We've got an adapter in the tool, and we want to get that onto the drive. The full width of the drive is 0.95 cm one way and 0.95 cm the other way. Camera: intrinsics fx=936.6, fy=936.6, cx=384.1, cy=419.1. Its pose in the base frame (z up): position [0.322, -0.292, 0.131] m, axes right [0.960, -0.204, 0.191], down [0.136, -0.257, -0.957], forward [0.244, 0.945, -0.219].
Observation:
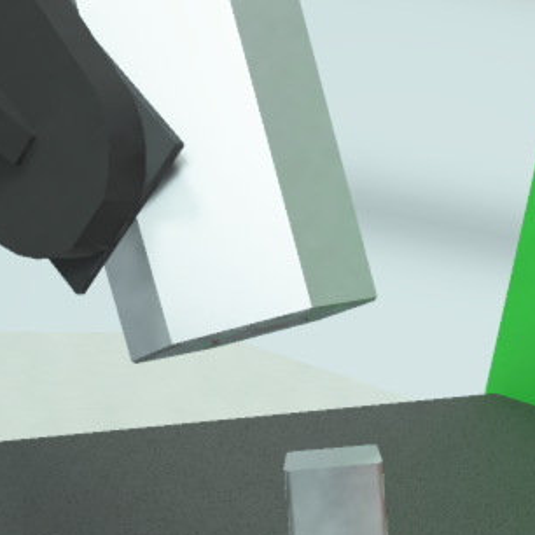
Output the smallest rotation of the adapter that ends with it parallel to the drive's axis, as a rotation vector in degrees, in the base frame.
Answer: [7, 9, 1]
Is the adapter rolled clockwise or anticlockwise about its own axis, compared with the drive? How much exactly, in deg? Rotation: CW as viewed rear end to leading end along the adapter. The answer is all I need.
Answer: clockwise, 1°
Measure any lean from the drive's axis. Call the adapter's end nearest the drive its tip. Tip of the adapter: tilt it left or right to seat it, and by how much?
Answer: Left by 10°
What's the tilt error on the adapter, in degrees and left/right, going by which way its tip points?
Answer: 10° right
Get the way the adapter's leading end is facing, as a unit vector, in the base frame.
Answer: [0.39, -0.23, -0.89]
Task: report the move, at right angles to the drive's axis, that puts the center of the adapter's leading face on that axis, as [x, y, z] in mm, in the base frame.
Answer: [6.6, 4.4, 1.2]
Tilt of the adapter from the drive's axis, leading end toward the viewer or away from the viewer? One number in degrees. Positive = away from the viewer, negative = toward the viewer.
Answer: -6
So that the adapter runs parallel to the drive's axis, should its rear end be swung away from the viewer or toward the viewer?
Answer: toward
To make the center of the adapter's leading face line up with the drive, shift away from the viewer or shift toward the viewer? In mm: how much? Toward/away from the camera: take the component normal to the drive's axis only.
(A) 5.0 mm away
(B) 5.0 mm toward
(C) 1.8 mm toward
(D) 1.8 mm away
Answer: A
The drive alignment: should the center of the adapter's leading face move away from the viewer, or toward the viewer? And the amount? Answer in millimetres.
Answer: away, 5.0 mm
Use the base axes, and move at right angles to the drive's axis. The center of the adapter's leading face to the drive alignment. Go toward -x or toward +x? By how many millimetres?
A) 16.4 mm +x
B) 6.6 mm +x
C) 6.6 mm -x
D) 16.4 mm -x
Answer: B
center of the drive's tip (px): (332, 457)
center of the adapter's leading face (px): (255, 332)
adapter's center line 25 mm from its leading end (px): (181, 62)
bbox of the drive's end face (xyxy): [283, 444, 382, 471]
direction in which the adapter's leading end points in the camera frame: [0.25, 0.96, 0.08]
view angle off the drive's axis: 79°
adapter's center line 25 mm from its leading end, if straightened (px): (227, 47)
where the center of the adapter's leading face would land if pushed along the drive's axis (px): (269, 473)
